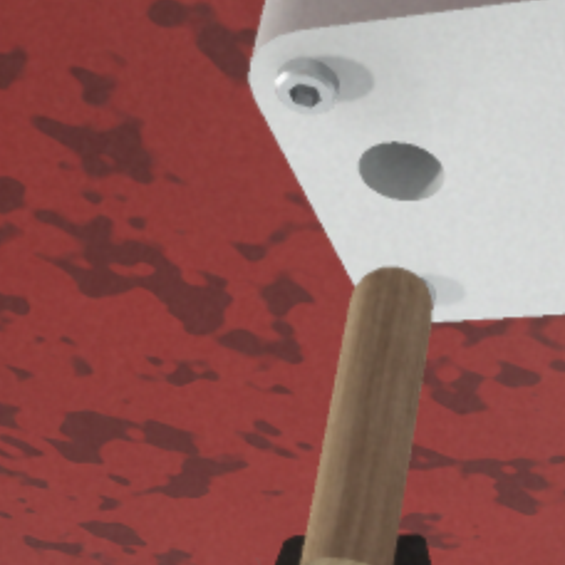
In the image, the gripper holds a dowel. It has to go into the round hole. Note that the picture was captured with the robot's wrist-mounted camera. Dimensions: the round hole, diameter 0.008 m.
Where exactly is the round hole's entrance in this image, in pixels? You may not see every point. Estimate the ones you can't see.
(401, 172)
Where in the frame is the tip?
(397, 275)
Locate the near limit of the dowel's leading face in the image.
(399, 264)
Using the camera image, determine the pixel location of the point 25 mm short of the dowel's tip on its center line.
(352, 530)
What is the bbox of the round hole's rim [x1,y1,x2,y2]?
[358, 141, 444, 201]
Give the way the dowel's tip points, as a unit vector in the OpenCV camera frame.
[0.14, -0.90, 0.41]
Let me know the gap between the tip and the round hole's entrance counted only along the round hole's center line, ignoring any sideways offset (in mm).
12.0 mm
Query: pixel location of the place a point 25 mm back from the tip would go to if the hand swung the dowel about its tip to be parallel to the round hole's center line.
(352, 530)
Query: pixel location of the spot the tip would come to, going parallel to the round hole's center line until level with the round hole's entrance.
(416, 166)
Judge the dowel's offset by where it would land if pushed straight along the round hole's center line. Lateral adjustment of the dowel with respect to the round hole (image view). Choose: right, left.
Left
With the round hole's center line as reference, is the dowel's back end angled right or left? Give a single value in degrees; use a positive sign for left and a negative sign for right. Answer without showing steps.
0
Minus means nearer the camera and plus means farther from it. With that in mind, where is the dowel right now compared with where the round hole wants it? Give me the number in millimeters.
-1.1 mm
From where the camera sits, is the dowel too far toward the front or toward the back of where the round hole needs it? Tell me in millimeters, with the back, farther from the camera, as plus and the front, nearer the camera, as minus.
-1.1 mm
